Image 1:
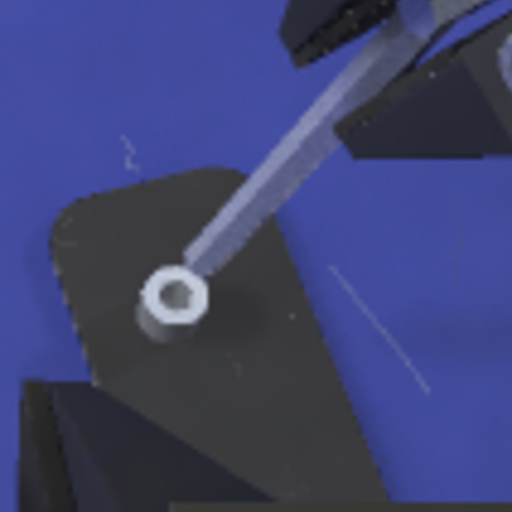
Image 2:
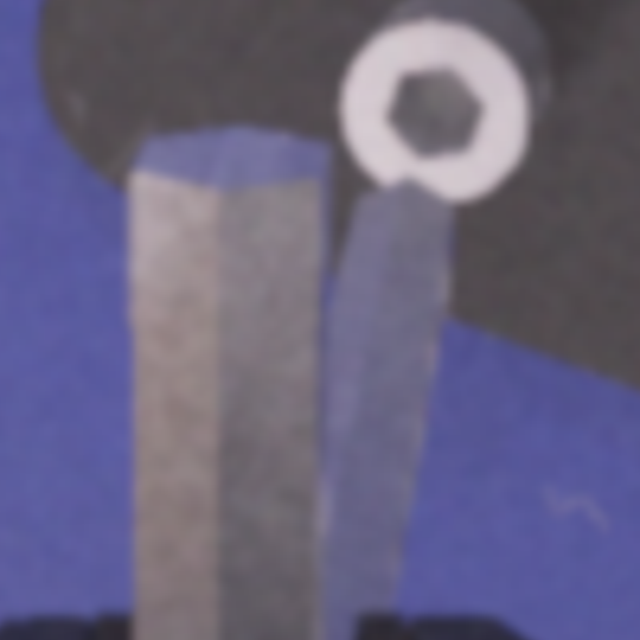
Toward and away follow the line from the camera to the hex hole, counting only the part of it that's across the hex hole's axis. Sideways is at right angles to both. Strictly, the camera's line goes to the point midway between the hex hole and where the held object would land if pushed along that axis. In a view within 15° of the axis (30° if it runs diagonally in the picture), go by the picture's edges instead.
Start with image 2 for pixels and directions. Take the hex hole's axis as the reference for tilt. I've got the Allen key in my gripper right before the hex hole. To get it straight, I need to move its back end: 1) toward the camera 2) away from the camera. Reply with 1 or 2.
2

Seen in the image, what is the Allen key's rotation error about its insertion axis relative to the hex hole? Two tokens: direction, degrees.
anticlockwise 17

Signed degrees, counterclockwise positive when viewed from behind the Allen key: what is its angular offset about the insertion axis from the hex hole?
+17

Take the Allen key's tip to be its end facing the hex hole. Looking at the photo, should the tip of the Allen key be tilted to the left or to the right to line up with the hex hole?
To the right.

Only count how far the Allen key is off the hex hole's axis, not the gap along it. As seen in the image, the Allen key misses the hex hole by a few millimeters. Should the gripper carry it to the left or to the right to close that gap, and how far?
To the left, 1.9 mm

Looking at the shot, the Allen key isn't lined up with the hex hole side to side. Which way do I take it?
Left
